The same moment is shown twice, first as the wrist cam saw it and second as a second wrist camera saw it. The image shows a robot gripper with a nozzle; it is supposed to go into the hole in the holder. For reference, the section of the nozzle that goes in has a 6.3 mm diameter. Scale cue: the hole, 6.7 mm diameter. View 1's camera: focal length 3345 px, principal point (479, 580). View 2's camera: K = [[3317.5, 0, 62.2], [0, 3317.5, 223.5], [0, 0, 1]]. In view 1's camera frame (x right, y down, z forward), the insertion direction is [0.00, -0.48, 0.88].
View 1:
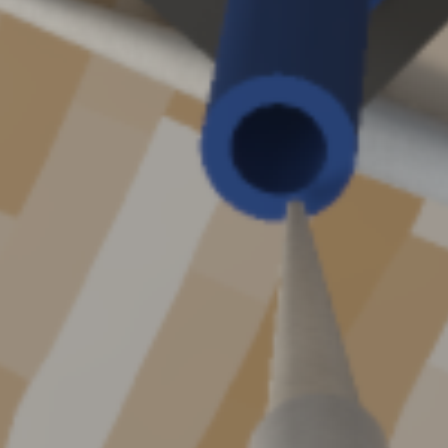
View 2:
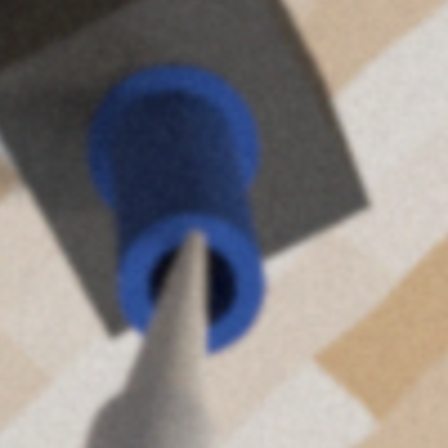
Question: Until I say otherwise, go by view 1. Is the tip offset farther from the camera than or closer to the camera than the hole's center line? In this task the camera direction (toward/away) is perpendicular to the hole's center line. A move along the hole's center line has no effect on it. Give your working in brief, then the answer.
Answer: View 1: tip at (295, 208), hole at (278, 149)
View 2: tip at (195, 239), hole at (192, 286)
Let g be the gap along the axis, d the offset away from view 1's camera, and s the offset to the right in view 1
s ≈ 1.7 mm
In view 1 it looks 3.9 mm out along the axis: 0.37 g + 0.93 d - 0.01 s = 3.9
In view 2 it looks -3.4 mm out along the axis: 0.27 g - 0.78 d - 0.56 s = -3.4
Solving: g = 1.4 mm, d = 3.6 mm
Answer: Farther

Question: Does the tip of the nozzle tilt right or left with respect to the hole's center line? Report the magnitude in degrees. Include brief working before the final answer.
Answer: Tip at (295, 208)
30 mm back along its center line: (310, 367)
If it were straight, that would be at (272, 396)
The difference has a component of 33.8 px right
At about 16.31 px/mm, that's 33.8 / 16.31 = 2.1 mm
Its rear end leans asin(2.1 / 30) = 4° that way, so its tip points left
Answer: Left, 4°

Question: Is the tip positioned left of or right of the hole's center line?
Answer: Right

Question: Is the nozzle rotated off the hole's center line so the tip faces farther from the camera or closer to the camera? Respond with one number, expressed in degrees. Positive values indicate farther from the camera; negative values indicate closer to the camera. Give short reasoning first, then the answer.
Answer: If it were straight, the nozzle would be seen about 23° from end-on
It's seen about 19° from end-on
Its rear end leans 23 - 19 = 4° closer to the camera, so its tip points farther from the camera
Answer: 4

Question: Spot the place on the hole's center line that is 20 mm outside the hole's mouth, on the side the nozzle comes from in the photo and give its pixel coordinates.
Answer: (262, 265)

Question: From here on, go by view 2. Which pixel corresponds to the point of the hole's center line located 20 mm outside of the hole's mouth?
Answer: (203, 365)

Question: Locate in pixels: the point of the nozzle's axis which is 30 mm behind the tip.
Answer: (168, 372)

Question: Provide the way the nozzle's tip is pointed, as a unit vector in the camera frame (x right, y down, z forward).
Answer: [0.10, -0.28, 0.96]

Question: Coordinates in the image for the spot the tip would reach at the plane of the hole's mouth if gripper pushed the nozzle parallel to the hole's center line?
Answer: (194, 234)

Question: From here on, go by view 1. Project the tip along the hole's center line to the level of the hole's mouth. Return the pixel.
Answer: (296, 200)

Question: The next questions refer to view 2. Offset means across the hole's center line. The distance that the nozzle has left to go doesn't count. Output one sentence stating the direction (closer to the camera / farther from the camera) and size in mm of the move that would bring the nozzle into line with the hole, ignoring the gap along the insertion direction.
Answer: Move it 3.9 mm farther from the camera.

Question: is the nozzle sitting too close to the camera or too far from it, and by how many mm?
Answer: too close to the camera, 3.9 mm
